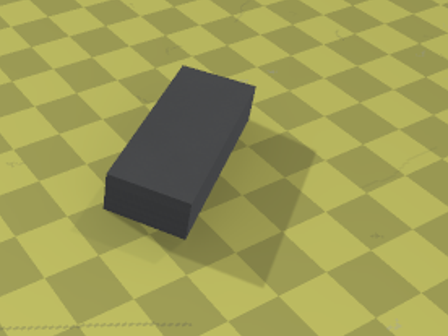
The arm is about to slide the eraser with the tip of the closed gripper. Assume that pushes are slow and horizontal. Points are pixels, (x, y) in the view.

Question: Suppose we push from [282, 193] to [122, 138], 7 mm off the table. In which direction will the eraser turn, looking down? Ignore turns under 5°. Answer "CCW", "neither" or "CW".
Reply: CW
